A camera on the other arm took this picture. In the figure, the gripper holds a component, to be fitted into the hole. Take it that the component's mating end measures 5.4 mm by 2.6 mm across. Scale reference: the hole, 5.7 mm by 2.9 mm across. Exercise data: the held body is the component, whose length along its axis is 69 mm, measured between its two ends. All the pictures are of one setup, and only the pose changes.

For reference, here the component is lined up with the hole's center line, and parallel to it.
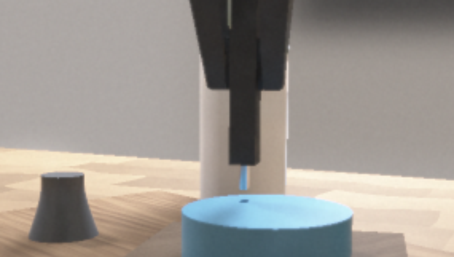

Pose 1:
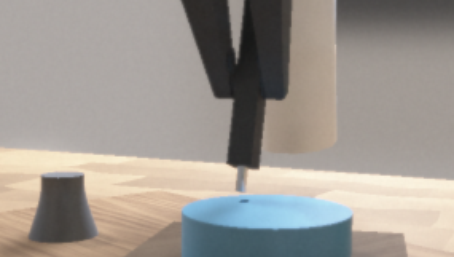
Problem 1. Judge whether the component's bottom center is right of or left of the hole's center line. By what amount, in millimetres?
1 mm left
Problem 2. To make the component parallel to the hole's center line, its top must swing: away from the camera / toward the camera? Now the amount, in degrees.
15.2 deg toward
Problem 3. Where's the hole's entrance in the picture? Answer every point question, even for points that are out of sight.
(244, 201)

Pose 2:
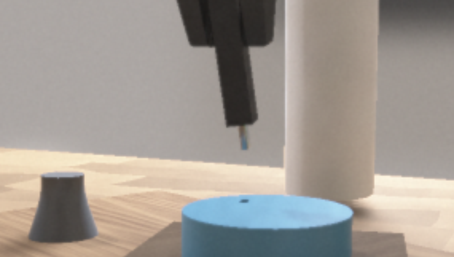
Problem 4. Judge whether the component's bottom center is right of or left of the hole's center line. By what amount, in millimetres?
0 mm
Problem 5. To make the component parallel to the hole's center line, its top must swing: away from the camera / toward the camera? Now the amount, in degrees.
6.0 deg away
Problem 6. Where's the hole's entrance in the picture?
(244, 201)

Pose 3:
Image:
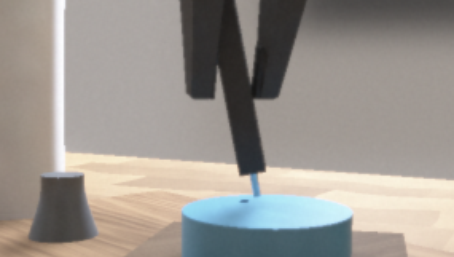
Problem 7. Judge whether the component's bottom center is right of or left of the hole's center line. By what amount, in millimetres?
4 mm right
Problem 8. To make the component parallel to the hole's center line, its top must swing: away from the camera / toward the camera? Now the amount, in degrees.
4.5 deg away
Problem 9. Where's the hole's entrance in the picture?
(244, 201)
